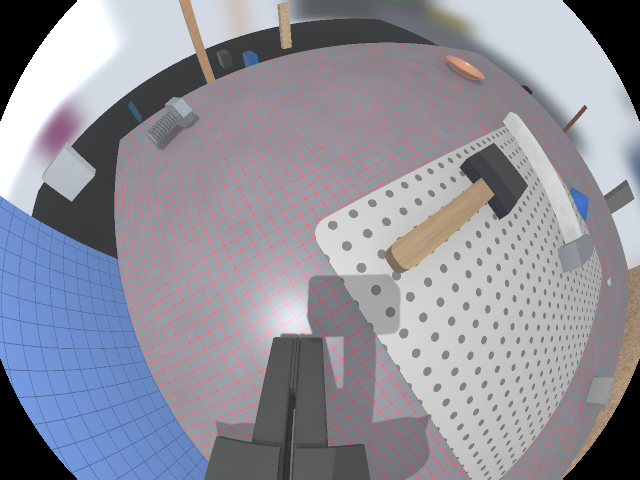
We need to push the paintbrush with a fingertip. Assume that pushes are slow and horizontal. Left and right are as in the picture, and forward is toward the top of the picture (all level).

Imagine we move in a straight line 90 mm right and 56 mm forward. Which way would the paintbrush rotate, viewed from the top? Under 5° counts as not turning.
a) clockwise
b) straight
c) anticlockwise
b
